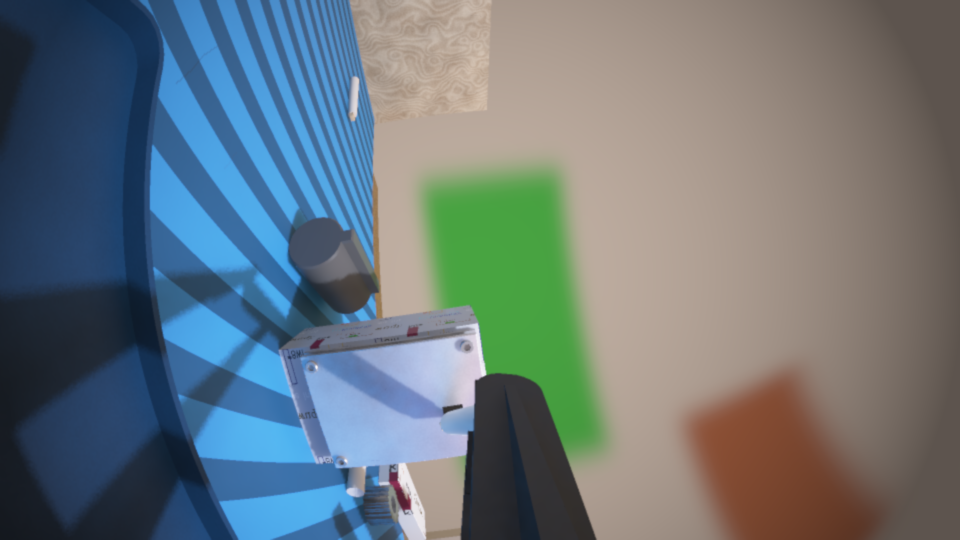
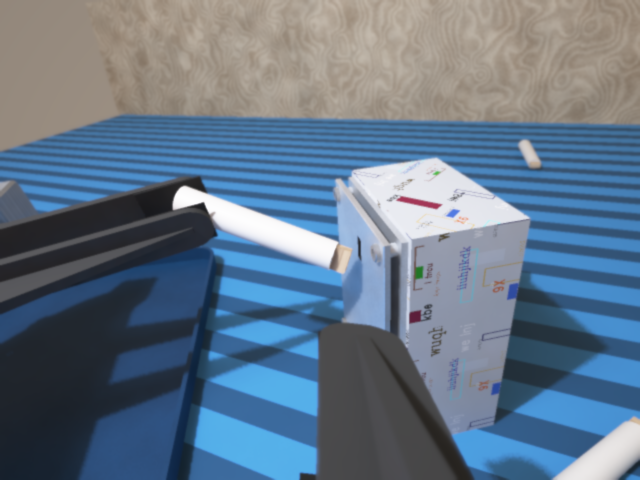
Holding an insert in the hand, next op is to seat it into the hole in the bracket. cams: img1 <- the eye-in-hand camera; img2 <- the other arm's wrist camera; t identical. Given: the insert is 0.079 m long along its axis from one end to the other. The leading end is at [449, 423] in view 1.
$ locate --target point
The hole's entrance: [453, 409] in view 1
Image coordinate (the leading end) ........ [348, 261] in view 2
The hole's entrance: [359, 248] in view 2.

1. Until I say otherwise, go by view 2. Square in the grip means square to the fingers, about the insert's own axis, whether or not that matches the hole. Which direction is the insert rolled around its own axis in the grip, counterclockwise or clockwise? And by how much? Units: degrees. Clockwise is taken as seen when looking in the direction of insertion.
18° counterclockwise

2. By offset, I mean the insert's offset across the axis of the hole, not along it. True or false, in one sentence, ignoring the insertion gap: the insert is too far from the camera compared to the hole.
False, it is not too far from the camera.

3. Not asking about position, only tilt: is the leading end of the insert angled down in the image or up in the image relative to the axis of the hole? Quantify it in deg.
30° down

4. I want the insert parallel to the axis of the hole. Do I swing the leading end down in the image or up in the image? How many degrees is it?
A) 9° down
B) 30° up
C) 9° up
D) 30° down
B

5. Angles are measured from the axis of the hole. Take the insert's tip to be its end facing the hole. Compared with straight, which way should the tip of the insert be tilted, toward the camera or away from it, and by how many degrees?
Away from the camera, 18°

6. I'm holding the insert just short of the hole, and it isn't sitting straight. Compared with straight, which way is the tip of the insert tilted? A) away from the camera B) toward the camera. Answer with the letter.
B

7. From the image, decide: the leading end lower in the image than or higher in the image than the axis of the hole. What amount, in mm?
5 mm lower

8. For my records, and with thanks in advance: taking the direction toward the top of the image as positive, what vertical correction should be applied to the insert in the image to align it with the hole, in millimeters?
+5 mm
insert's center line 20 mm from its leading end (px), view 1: [460, 422]
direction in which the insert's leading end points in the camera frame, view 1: [-0.31, 0.41, 0.86]
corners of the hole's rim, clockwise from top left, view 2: [357, 235], [360, 240], [361, 261], [358, 256]
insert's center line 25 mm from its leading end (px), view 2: [292, 241]
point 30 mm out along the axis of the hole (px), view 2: [288, 260]
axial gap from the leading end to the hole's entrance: 6 mm
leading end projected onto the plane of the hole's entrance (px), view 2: [362, 259]
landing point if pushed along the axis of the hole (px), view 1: [449, 417]
